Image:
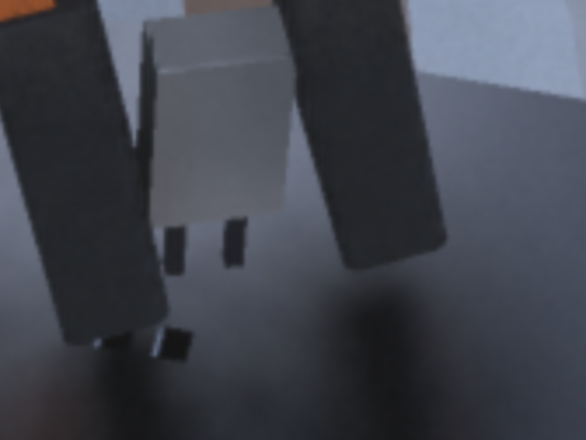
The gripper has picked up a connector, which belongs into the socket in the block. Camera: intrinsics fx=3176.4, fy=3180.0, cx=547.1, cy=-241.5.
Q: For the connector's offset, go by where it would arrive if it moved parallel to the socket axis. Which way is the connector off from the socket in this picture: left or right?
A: right
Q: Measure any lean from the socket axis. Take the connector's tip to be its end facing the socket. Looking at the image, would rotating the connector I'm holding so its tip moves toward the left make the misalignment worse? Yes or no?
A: Yes
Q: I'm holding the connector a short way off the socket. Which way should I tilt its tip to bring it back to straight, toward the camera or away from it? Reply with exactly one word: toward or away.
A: away
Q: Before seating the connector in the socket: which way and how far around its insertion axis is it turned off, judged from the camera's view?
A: counterclockwise 26°
